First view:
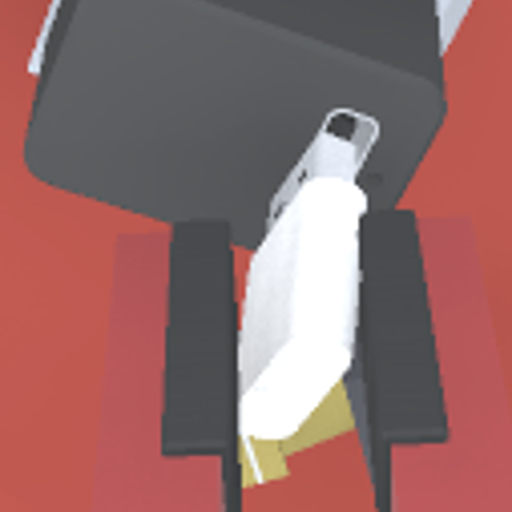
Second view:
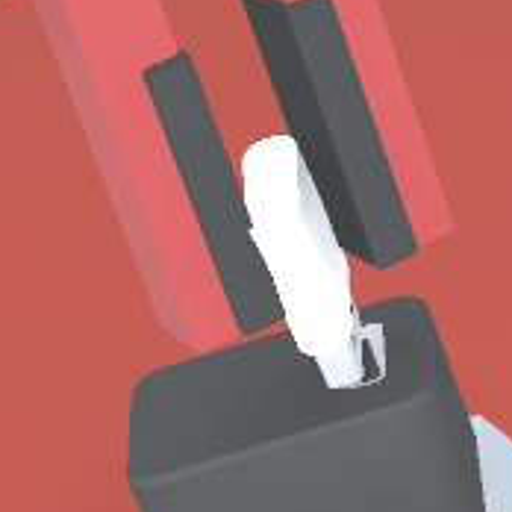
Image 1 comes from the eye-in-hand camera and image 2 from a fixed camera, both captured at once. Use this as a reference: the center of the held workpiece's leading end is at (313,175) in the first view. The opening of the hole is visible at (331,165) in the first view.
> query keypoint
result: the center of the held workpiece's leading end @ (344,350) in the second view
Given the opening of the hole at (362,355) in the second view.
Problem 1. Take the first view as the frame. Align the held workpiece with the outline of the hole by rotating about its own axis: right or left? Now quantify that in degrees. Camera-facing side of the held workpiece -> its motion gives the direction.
3 degrees left
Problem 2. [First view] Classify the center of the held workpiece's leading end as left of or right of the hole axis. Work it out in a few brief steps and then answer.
Leading end at (313,175), hole at (331,165)
Gap along the axis ≈ 2.1 mm
Pushed straight in, it lands at (313,165)
Its miss has a component of 18.2 px left
Scale that way ≈ 8.25 px/mm
Offset = 18.2 / 8.25 = 2.2 mm
Answer: Left
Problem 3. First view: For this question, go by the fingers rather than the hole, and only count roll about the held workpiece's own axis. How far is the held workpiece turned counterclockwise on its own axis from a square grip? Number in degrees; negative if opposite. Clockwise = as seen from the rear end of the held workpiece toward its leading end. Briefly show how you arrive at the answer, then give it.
Across its leading end, its midline runs from (293,168) to (333,183)
Square in the fingers, that would run from (291,175) to (335,176)
So it's rolled about 27° clockwise
Answer: -27
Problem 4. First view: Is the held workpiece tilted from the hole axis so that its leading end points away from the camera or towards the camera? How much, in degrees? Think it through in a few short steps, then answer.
Leading end at (313,175)
30 mm back along its center line: (291,373)
If it were straight, that would be at (312,341)
The difference has a component of 35.8 px away from the camera
At about 6.81 px/mm, that's 35.8 / 6.81 = 5.3 mm
Its rear end leans asin(5.3 / 30) = 10° that way, so its leading end points towards the camera
Answer: 10 degrees towards
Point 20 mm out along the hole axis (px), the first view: (332,270)
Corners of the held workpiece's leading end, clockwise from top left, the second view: (324,320), (359,311), (364,381), (328,391)
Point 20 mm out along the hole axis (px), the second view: (317,238)
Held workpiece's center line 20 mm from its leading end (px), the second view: (299,248)
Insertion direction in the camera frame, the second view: [0.27, 0.83, 0.49]
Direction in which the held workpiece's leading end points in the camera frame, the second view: [0.25, 0.72, 0.65]
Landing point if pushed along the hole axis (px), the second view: (348,362)
